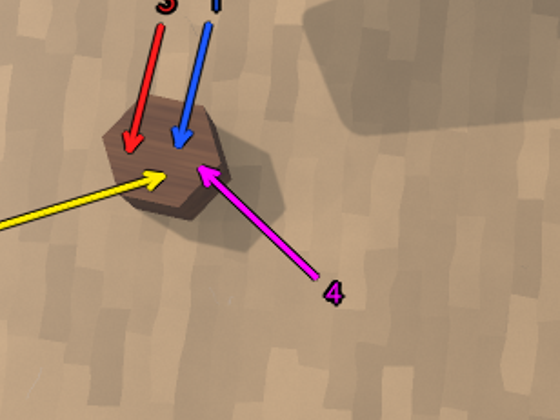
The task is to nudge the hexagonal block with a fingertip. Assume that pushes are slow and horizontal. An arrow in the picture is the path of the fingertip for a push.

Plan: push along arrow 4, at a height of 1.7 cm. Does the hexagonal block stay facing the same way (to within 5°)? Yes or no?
No
